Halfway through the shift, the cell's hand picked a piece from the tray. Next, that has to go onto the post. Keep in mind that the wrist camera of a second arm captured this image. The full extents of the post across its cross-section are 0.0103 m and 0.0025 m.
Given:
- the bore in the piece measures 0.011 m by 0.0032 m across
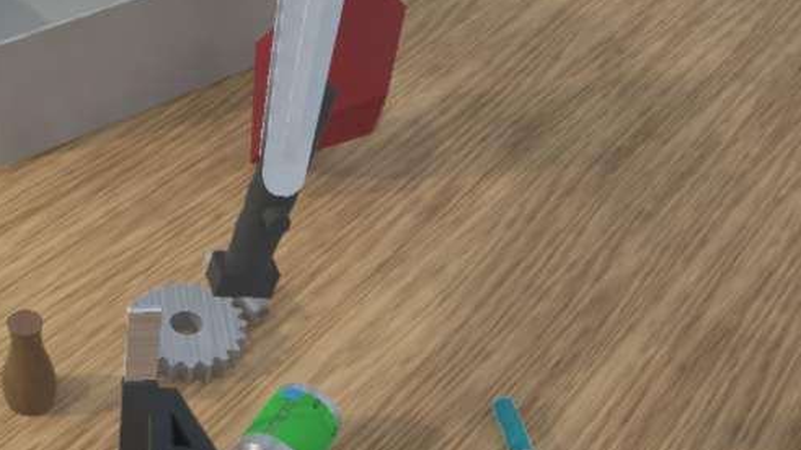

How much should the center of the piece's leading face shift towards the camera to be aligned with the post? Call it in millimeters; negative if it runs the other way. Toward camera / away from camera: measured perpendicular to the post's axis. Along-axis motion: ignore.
11.0
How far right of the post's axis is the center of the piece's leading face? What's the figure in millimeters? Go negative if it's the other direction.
26.8
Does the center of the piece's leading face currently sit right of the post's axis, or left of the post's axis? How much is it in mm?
26.8 mm right
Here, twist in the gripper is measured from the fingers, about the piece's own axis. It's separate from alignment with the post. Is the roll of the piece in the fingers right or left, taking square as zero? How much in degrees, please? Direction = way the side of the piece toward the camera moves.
20° right
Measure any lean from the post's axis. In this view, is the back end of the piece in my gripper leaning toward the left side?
No
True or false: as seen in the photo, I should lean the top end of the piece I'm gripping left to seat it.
True
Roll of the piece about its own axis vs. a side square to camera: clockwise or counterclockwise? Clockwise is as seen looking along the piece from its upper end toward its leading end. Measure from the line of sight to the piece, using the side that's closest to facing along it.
counterclockwise
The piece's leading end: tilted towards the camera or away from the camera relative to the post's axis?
towards
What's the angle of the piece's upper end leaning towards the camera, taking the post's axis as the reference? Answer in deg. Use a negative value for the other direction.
-4
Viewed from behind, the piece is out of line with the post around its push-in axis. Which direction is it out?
Counterclockwise
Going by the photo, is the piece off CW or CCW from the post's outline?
It's off 4° CCW.
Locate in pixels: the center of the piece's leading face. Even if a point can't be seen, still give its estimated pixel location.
(238, 286)
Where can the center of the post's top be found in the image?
(145, 307)
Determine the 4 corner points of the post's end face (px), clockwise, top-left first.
(129, 306), (159, 305), (160, 308), (130, 309)
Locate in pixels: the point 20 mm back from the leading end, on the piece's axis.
(257, 232)
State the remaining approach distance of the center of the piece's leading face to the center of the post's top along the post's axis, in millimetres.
2.6 mm
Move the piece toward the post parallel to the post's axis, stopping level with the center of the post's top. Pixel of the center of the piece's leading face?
(236, 292)
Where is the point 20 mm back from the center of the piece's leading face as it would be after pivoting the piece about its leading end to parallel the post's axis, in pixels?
(247, 234)
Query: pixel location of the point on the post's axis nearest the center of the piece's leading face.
(145, 300)
